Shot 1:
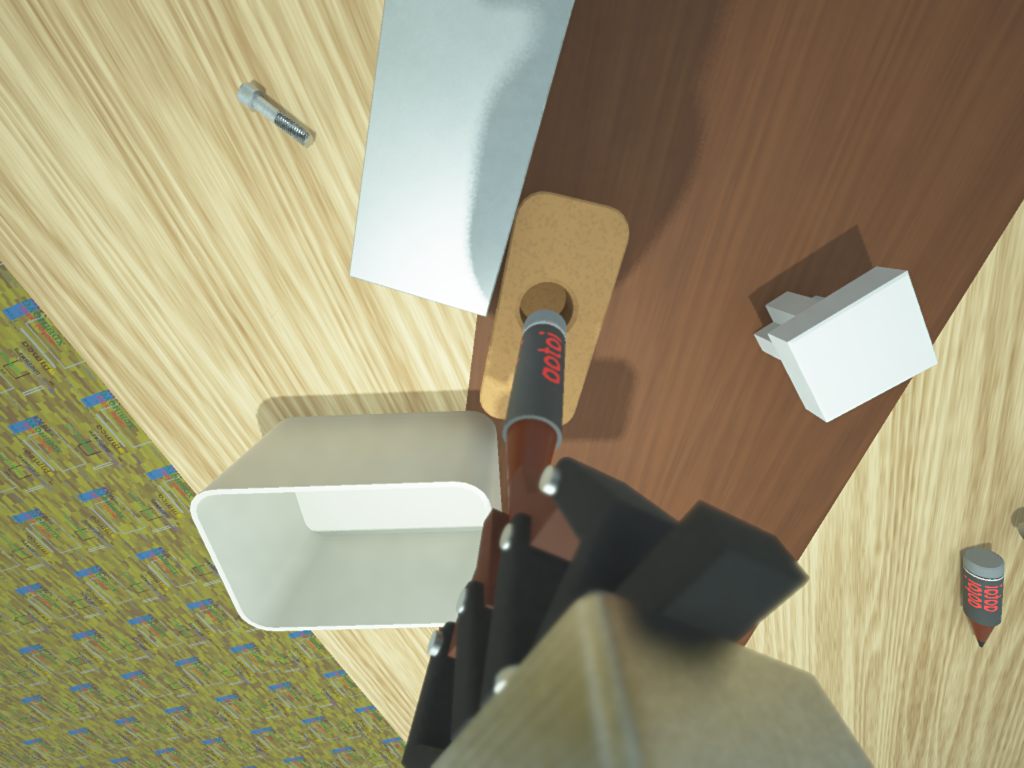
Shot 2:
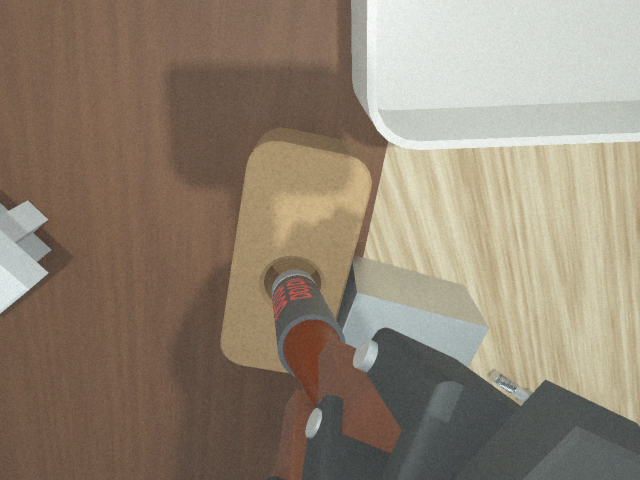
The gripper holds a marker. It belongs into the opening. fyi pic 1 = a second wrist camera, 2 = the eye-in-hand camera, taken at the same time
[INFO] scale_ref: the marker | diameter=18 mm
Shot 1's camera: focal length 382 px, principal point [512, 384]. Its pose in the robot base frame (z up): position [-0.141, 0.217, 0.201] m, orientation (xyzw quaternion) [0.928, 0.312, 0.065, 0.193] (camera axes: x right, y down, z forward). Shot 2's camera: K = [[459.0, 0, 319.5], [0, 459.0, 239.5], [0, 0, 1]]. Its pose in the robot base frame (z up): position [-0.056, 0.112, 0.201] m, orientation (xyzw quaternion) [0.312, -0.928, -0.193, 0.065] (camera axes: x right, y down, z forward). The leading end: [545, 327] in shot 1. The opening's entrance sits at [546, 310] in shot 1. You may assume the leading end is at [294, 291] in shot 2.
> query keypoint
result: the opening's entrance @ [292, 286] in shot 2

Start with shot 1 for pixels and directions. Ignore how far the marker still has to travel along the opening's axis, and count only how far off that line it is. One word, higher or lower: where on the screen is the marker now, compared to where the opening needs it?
lower

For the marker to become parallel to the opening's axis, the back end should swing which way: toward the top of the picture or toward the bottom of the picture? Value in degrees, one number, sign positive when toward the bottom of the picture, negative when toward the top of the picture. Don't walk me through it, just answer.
-16

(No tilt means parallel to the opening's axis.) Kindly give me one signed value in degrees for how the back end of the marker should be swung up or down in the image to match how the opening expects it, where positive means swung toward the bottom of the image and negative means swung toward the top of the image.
-16°

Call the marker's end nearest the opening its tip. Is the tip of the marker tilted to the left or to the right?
The tip is tilted to the right.

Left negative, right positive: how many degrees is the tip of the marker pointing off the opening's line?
7°
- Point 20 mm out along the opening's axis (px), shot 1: [550, 321]
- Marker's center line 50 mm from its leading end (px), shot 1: [535, 406]
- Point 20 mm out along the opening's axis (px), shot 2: [289, 311]
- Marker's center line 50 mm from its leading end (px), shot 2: [307, 331]
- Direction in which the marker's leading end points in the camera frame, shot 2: [-0.13, -0.13, 0.98]
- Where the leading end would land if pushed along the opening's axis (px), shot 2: [295, 276]
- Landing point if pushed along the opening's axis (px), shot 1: [543, 320]
